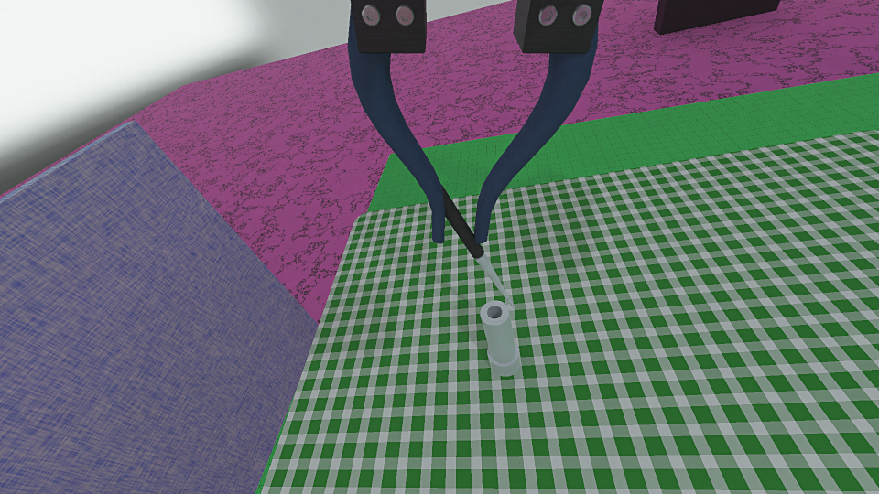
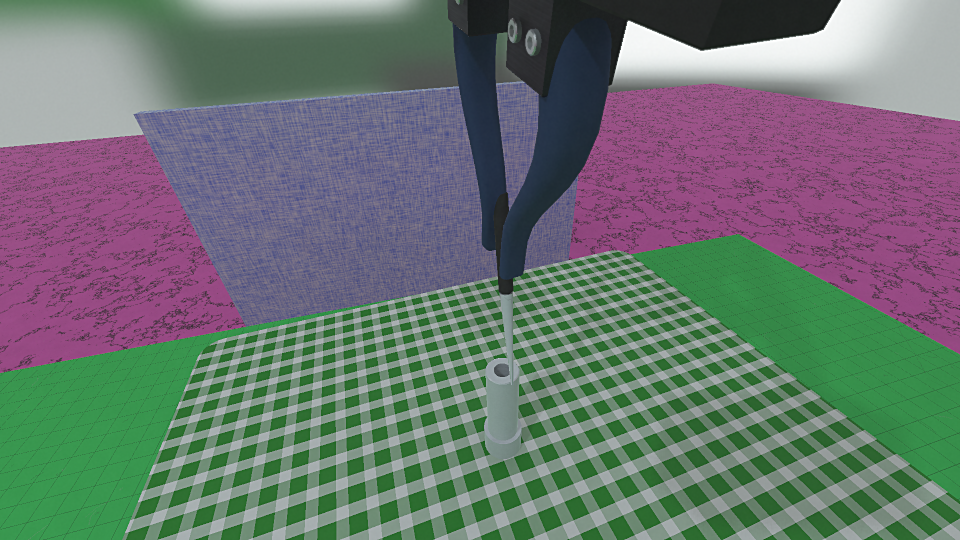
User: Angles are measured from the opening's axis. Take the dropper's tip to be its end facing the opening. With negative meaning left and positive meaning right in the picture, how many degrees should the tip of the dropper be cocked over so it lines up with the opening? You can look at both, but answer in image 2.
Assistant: -4°
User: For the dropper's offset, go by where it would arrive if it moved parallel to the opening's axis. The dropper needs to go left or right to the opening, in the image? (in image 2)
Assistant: Left
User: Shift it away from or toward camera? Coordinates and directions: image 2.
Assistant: Away
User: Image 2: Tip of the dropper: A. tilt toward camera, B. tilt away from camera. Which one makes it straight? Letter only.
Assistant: B
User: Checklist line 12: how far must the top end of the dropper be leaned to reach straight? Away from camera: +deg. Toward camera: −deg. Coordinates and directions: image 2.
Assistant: -16°
